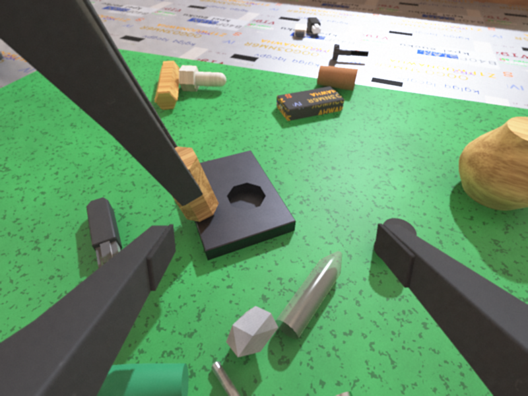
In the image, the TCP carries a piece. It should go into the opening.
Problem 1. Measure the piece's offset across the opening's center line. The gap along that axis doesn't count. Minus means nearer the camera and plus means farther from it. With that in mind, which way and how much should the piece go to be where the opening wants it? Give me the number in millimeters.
+7 mm
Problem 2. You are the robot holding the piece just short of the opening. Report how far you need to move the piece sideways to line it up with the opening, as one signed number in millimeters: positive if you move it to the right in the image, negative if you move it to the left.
+31 mm
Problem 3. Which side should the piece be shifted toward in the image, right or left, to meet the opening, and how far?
Right, 31 mm
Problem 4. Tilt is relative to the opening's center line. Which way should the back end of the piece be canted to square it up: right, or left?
It should be canted right.
